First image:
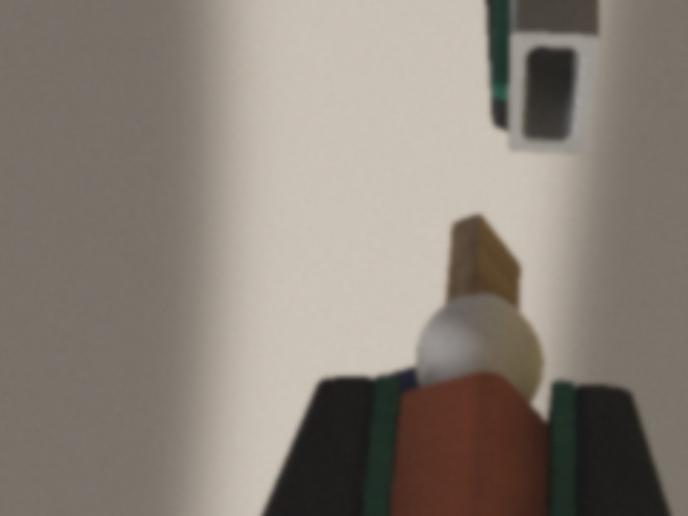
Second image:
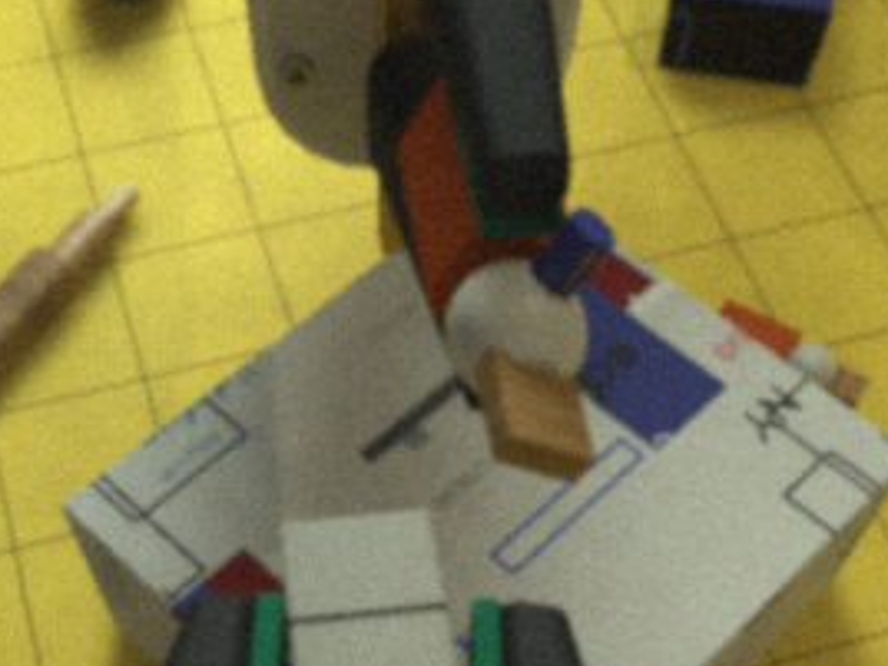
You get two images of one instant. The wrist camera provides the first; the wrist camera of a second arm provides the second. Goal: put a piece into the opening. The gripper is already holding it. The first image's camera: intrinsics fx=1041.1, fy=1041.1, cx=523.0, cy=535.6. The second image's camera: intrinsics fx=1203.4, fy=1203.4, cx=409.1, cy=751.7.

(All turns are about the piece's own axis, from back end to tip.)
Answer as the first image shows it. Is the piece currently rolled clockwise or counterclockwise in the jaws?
Counterclockwise

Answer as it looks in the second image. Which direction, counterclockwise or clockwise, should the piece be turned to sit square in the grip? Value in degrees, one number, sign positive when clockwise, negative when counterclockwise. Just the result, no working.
-30
